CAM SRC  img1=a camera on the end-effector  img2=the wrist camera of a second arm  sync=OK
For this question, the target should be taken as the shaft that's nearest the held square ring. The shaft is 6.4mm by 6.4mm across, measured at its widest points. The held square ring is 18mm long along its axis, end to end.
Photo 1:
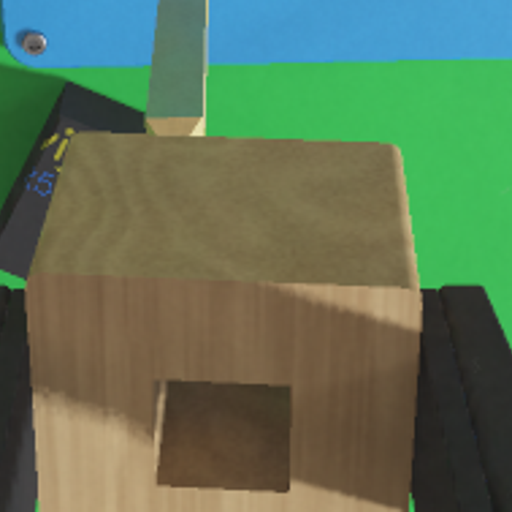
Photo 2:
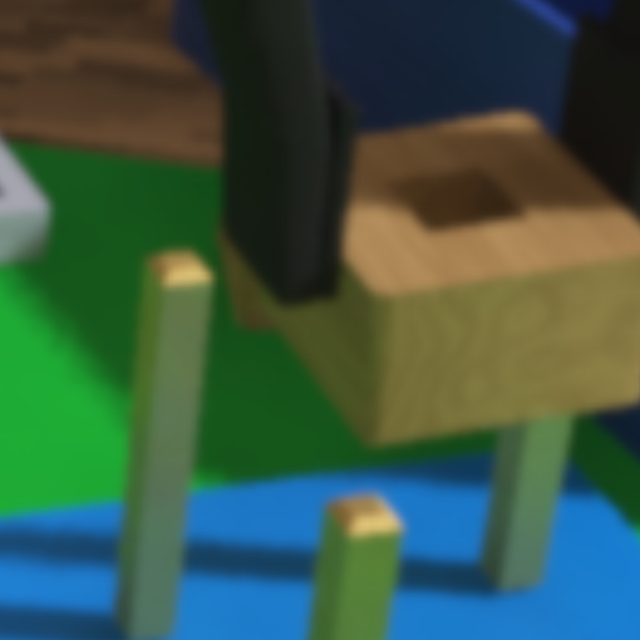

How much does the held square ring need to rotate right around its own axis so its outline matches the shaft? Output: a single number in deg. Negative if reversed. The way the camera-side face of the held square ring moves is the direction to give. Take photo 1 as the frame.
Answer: -1

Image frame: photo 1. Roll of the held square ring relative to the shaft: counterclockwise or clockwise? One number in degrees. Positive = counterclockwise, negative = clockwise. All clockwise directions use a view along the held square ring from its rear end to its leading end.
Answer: -1

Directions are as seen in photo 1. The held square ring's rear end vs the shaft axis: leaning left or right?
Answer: Left

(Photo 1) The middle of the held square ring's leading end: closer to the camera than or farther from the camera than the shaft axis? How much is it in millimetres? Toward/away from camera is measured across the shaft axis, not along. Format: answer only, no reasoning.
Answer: 0.4 mm closer

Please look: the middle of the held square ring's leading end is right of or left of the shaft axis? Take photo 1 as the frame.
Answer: Right

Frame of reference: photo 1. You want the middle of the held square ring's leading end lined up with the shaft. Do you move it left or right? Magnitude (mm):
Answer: 6.5 mm left
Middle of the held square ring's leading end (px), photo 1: (233, 273)
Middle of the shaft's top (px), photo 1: (174, 149)
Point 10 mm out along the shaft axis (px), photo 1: (170, 208)
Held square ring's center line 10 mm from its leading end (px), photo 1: (227, 354)
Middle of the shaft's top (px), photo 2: (364, 506)
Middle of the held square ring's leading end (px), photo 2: (442, 347)
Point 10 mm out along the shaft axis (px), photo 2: (375, 430)
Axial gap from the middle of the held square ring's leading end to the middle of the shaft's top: 19.7 mm
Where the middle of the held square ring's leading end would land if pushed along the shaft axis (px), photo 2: (419, 498)
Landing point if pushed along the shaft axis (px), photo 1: (232, 147)
